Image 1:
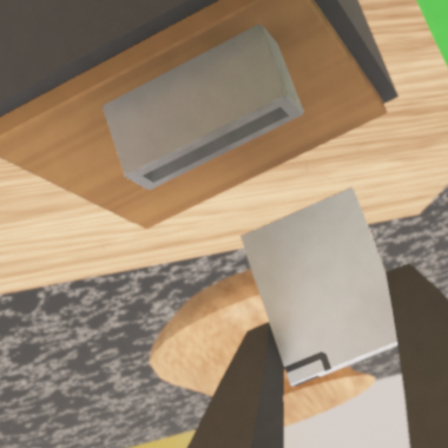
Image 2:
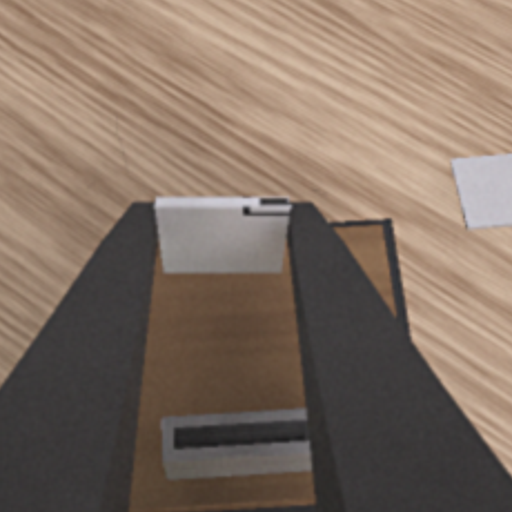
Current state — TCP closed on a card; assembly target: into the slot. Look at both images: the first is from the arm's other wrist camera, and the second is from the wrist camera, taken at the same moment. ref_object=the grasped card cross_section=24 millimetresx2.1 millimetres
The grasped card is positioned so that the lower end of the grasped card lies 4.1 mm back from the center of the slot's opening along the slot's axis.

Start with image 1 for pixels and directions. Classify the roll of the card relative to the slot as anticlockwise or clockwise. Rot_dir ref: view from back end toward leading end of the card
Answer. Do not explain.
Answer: clockwise
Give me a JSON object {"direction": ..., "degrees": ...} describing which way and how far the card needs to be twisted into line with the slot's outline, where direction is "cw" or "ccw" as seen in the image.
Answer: {"direction": "ccw", "degrees": 3.6}
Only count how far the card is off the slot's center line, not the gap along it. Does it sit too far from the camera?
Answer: Yes.
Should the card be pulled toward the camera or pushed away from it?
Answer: pulled
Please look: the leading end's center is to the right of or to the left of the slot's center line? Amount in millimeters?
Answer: right, 9.6 mm
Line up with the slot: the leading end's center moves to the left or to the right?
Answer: left
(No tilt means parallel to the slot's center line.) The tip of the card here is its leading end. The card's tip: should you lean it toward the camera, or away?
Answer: toward
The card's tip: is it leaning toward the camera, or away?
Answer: away
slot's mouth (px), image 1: [215, 145]
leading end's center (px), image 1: [296, 212]
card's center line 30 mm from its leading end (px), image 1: [347, 352]
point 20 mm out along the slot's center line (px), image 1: [253, 253]
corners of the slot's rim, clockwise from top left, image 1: [141, 175], [280, 106], [289, 115], [153, 182]
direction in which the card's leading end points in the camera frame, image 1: [-0.32, -0.89, 0.32]
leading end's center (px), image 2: [222, 267]
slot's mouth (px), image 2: [241, 434]
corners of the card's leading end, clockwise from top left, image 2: [164, 263], [281, 263], [281, 272], [163, 272]
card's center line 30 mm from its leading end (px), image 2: [222, 206]
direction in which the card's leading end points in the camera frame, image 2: [0.00, 0.48, 0.88]
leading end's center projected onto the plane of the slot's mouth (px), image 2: [222, 276]
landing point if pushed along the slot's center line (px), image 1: [289, 194]
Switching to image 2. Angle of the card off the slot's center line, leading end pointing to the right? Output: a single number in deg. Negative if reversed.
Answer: -0.1
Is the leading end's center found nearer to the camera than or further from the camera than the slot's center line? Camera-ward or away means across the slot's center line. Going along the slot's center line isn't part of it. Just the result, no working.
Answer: further
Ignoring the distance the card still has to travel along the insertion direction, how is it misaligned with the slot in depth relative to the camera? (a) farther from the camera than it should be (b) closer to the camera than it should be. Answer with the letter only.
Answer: a
